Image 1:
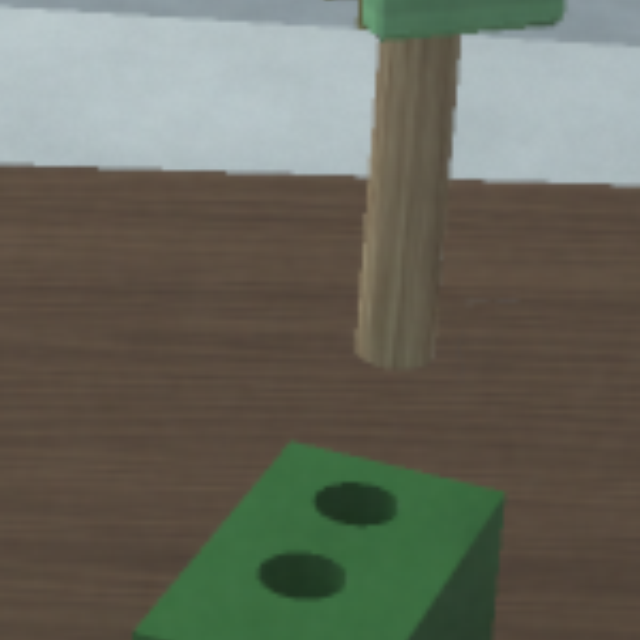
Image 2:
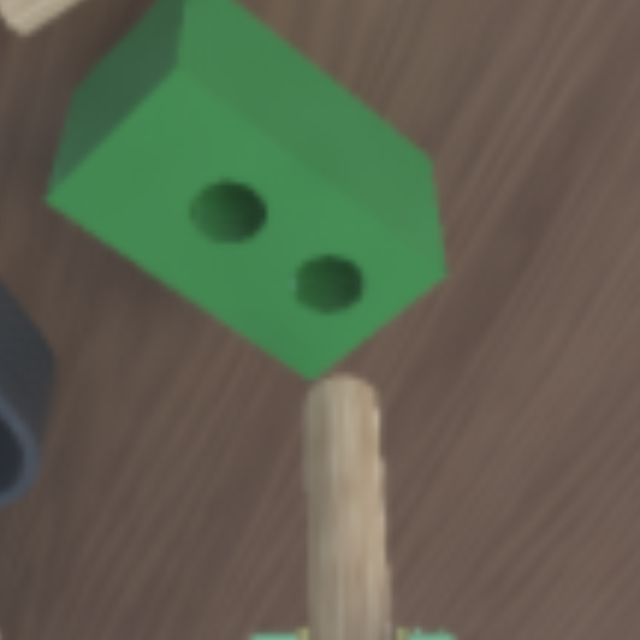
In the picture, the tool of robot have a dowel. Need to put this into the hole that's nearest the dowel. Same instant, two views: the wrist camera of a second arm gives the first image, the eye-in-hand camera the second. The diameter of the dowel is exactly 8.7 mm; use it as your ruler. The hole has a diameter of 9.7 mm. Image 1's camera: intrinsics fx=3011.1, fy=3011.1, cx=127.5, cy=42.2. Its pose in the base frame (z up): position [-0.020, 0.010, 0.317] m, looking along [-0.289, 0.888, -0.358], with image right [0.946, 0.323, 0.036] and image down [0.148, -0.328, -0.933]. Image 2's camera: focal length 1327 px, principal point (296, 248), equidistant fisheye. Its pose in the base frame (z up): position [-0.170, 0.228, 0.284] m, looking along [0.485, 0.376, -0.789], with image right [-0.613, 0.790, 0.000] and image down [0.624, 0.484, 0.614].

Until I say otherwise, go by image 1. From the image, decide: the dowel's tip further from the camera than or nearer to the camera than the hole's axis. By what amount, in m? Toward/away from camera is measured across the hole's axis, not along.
further, 0.003 m
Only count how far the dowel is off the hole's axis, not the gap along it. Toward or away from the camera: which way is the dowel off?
Away from the camera
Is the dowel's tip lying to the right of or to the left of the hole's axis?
right
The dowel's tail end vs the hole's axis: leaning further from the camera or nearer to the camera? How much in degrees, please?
0°
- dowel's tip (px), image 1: (395, 351)
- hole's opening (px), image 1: (356, 503)
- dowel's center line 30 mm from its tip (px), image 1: (415, 99)
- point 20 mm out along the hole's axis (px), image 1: (368, 342)
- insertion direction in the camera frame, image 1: [-0.04, 0.93, 0.36]
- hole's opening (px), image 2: (328, 285)
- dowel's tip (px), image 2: (341, 402)
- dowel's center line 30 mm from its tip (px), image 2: (347, 599)
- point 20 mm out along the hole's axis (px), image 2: (331, 391)
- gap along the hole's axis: 0.018 m
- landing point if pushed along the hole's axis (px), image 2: (338, 308)
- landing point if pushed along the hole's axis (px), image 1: (384, 493)
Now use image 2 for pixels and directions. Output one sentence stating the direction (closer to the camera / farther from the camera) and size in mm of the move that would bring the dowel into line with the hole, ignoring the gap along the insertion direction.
Move it 4 mm closer to the camera.
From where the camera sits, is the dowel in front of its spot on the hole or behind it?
behind
